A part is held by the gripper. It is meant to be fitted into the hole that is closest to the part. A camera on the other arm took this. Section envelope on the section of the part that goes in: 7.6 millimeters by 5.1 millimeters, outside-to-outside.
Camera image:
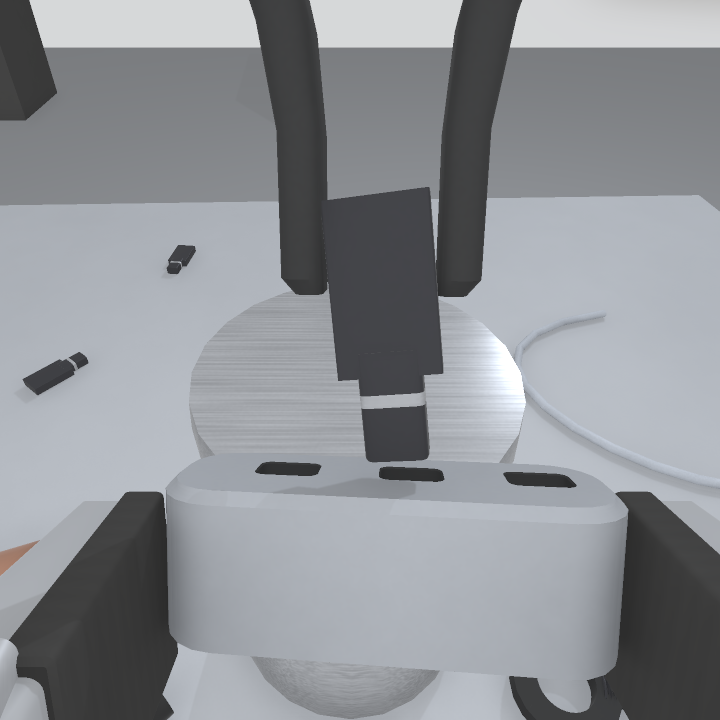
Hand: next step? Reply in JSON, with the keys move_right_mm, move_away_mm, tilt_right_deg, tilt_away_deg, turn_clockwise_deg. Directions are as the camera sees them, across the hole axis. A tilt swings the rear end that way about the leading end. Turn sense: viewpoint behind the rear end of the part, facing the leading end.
{"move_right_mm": 1.7, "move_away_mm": 3.7, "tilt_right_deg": 6, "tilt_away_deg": 2, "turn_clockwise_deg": -5}
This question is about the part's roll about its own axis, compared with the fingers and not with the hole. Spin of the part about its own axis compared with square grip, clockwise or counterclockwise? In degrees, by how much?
4.7 deg clockwise
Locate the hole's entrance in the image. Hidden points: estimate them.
(411, 473)
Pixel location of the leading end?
(398, 455)
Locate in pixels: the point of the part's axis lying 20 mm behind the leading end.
(384, 291)
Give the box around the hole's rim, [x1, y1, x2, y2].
[380, 466, 443, 481]
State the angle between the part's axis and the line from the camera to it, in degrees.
72.8
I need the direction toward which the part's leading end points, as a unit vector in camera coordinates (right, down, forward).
[0.10, 0.99, 0.13]
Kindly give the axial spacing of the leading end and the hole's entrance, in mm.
3
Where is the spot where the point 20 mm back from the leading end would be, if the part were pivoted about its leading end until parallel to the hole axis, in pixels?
(402, 290)
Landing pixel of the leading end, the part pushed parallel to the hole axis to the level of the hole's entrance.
(397, 482)
